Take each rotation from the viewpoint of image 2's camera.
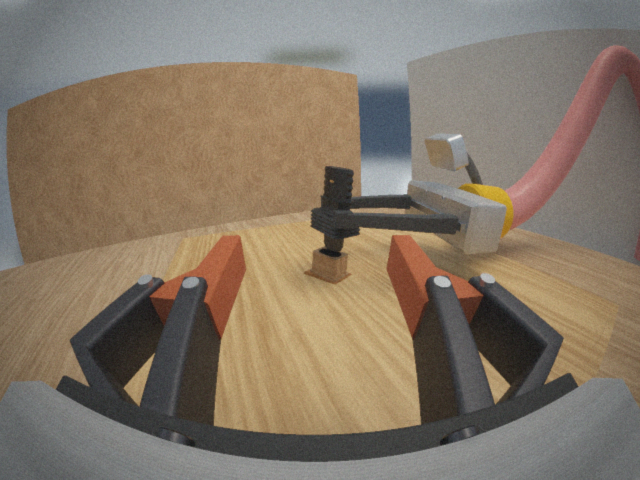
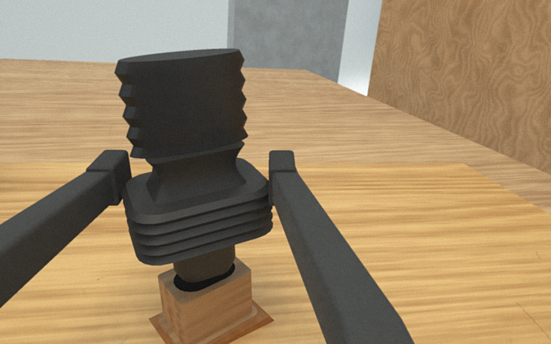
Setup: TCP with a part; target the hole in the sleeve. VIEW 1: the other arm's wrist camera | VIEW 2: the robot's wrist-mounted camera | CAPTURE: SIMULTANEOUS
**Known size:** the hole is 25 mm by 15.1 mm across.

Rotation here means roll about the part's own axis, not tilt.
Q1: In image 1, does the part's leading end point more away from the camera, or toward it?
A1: away
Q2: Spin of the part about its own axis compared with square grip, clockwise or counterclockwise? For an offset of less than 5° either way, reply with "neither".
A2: counterclockwise
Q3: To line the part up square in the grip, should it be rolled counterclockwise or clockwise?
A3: clockwise
